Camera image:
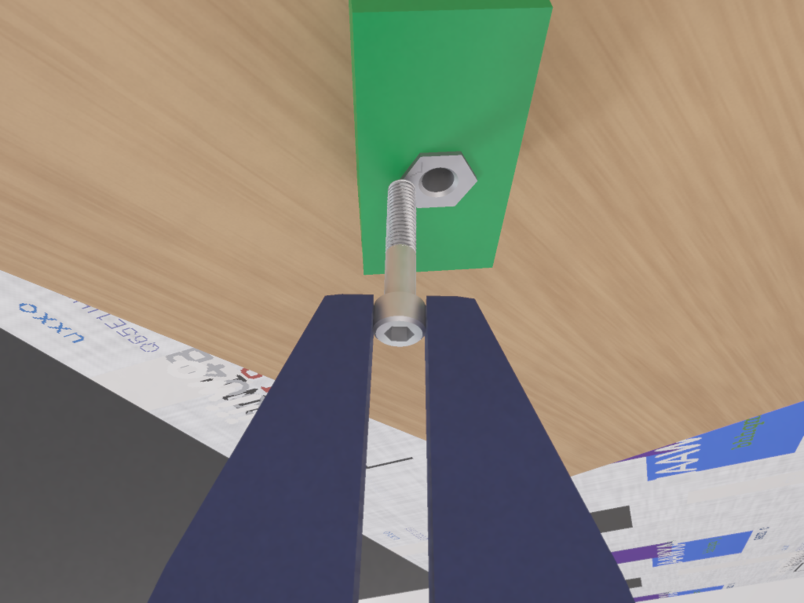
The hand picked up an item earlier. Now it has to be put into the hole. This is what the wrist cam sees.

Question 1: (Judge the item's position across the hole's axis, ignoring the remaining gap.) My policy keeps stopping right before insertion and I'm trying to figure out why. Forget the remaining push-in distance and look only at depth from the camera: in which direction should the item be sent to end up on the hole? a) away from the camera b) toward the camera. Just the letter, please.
a

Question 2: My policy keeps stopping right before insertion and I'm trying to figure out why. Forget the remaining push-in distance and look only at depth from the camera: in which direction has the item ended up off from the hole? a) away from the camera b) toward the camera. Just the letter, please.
b

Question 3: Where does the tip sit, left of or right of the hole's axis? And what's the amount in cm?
left, 0.8 cm

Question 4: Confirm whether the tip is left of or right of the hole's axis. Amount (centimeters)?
left, 0.8 cm

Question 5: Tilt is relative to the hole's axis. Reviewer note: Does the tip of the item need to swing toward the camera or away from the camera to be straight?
The tip needs to swing 2° toward the camera.

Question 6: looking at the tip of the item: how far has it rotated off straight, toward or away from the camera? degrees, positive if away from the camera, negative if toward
+2°
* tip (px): [402, 189]
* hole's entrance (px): [438, 182]
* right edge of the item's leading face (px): [415, 187]
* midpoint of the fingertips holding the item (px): [399, 308]
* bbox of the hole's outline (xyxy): [422, 170, 454, 194]
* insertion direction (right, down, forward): [-0.09, -0.81, 0.58]
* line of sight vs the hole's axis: 44°
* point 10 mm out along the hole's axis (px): [444, 217]
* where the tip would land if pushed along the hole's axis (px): [401, 184]
